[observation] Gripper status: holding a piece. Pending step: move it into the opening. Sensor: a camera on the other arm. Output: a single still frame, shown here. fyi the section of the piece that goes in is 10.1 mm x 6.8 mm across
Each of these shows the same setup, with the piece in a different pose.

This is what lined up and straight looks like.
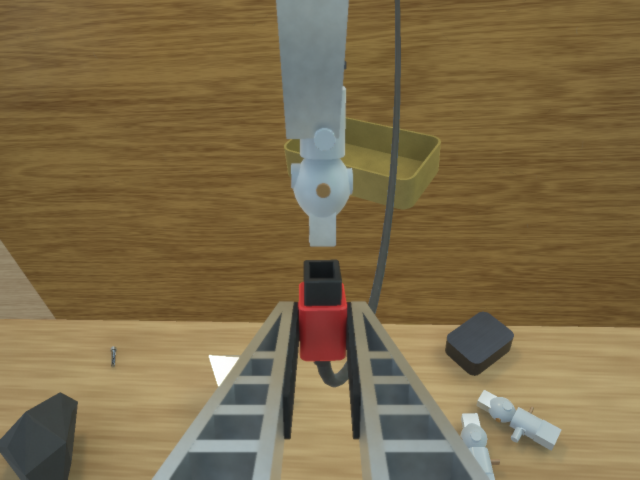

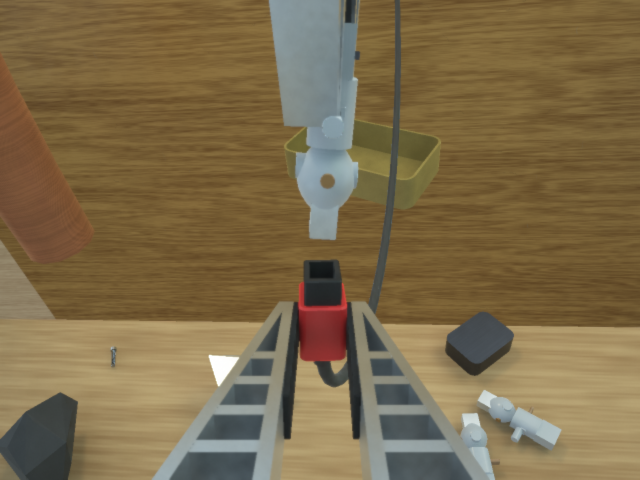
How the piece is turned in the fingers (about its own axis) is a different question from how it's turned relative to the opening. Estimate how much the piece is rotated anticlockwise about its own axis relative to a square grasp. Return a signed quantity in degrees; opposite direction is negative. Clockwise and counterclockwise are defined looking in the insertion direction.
11

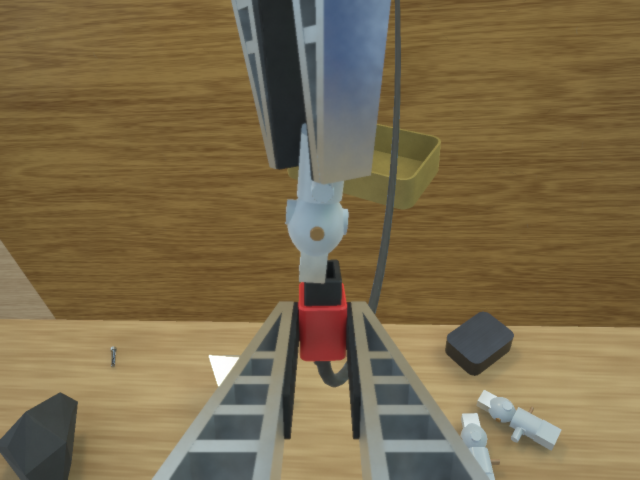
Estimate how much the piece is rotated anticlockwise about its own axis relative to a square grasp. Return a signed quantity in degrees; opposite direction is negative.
-27

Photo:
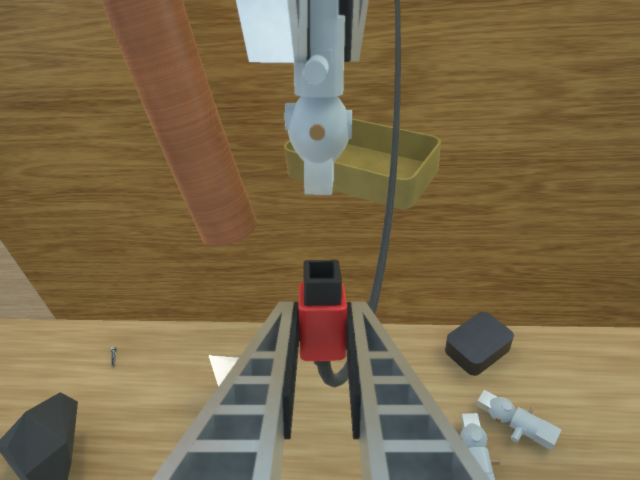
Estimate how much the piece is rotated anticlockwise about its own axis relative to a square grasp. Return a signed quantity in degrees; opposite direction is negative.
30

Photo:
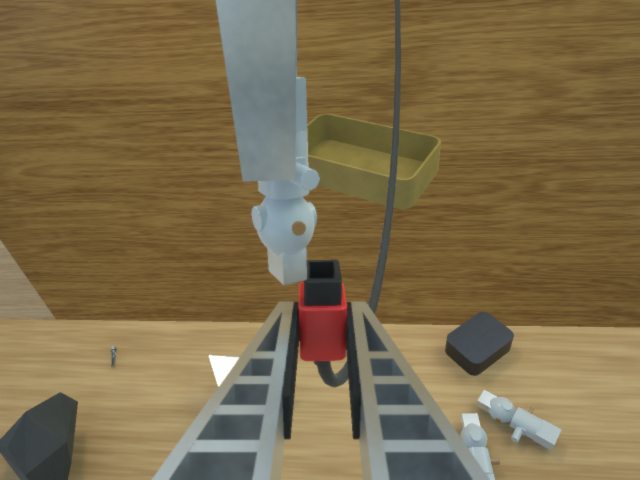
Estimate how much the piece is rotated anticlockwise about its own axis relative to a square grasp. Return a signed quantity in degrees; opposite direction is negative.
26
